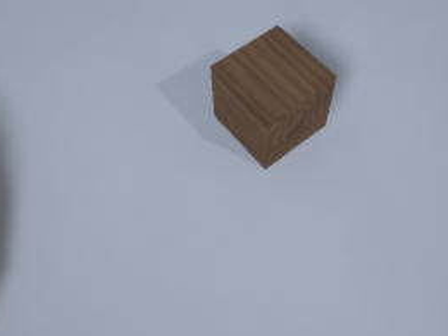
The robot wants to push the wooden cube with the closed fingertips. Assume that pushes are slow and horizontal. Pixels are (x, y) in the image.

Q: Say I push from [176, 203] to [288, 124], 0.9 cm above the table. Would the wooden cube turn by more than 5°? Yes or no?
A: Yes
